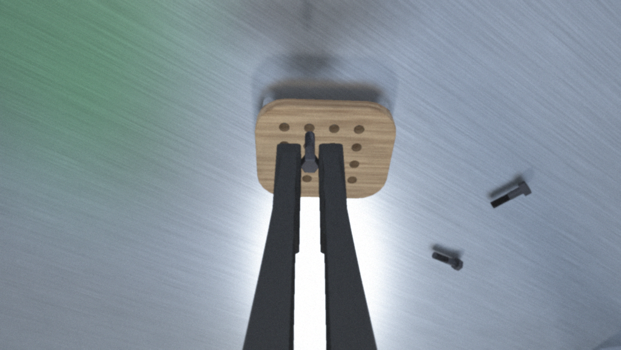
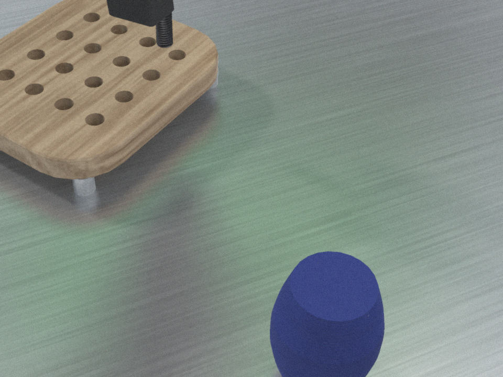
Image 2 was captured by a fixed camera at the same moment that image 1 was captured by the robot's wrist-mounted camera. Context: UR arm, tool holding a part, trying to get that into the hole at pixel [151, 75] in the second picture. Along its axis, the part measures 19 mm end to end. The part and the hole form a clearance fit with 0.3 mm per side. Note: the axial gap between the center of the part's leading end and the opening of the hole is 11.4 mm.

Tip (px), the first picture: (309,134)
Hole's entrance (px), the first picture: (309,128)
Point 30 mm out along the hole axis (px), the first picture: (309,175)
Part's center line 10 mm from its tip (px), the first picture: (309,150)
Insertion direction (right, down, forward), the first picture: [0.00, -0.65, 0.76]
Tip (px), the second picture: (164,43)
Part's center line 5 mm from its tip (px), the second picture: (163,25)
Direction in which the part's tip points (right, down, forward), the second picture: [-0.04, 0.71, 0.71]
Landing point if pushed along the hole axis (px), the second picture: (166,82)
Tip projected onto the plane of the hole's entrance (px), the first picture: (309,118)
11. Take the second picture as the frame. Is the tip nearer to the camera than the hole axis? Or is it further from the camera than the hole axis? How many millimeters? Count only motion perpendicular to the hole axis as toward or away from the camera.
3 mm nearer
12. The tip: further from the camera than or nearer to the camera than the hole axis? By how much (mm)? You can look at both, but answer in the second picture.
3 mm nearer
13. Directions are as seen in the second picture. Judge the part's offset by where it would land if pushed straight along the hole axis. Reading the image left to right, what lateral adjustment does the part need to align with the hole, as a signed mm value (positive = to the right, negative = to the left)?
-4 mm
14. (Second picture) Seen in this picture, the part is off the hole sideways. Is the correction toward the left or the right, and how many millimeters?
Toward the left, 4 mm
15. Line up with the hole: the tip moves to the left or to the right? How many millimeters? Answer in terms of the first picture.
0 mm
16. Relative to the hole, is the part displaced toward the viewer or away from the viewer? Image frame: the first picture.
Toward the viewer
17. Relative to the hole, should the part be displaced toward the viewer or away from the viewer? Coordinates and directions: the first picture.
Away from the viewer
